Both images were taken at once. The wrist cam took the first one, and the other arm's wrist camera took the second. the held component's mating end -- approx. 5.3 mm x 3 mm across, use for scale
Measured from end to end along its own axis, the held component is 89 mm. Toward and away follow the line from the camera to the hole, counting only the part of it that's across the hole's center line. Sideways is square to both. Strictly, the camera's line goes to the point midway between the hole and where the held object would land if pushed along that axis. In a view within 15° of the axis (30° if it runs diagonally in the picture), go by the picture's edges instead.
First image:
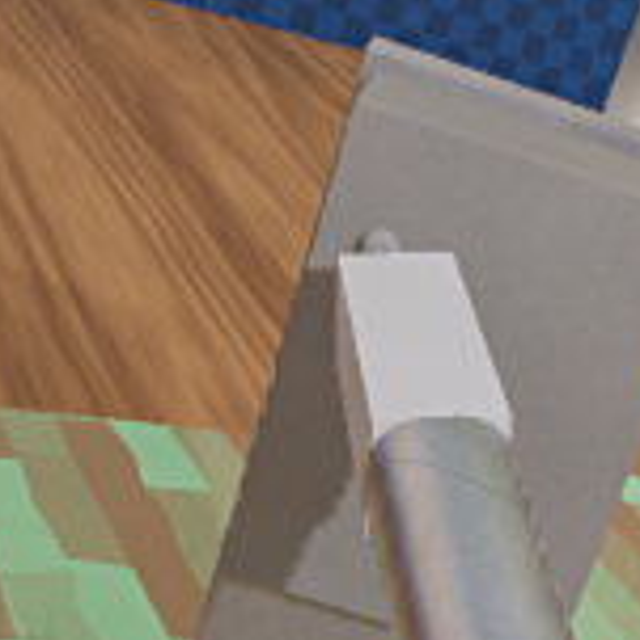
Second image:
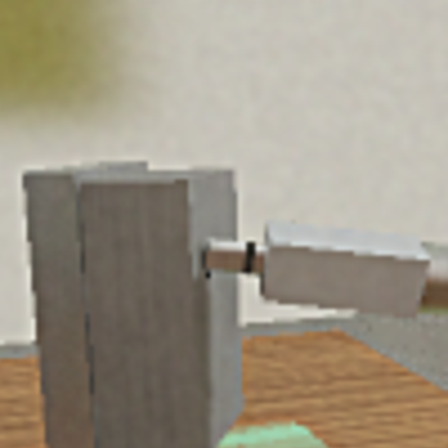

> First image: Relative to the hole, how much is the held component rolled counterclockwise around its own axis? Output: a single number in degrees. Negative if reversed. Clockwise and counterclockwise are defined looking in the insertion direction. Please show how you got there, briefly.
Across its tip, its midline runs from [361, 256] to [396, 256]
Matched to the hole, that would run from [362, 252] to [396, 260]
So it's rolled about 15° counterclockwise
Answer: +15
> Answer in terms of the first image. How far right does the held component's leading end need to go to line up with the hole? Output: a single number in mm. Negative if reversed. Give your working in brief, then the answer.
Tip at [379, 256], hole at [418, 286]
Gap along the axis ≈ 0.8 mm
Pushed straight in, it lands at [380, 253]
Its miss has a component of 46.5 px left
Scale that way ≈ 11.57 px/mm
Offset = 46.5 / 11.57 = 4.0 mm
Answer: +4.0
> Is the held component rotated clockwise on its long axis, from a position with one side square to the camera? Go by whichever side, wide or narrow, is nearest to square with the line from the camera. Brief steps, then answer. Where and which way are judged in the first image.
Across its tip, its midline runs from [361, 256] to [396, 256]
Square to the camera, that would run from [362, 260] to [396, 251]
So it's rolled about 15° clockwise
Answer: yes
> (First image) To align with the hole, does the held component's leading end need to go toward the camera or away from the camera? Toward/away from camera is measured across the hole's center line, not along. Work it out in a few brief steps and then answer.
The first image: tip at [379, 256], hole at [418, 286]
The second image: tip at [206, 254], hole at [207, 261]
Let g be the gap along the axis, d the offset away from the first image's camera, and s the offset to the right in the first image
s ≈ -4.0 mm
In the first image it looks -1.5 mm out along the axis: 0.28 g + 0.96 d + 0.04 s = -1.5
In the second image it looks -0.2 mm out along the axis: 0.97 g + 0.03 d + 0.24 s = -0.2
Solving: g = 0.8 mm, d = -1.6 mm
Answer: away
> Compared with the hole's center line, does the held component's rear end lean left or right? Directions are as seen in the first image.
right
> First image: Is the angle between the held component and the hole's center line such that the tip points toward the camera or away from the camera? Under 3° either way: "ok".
toward
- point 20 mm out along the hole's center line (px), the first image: [396, 357]
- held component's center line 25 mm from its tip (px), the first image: [420, 410]
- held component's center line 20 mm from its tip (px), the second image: [330, 267]
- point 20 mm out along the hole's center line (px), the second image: [330, 262]
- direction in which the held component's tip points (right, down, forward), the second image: [-0.98, -0.09, -0.17]
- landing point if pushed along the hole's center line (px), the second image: [201, 254]
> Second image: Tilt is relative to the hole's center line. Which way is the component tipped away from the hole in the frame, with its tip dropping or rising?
rising
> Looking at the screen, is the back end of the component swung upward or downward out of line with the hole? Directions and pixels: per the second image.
downward
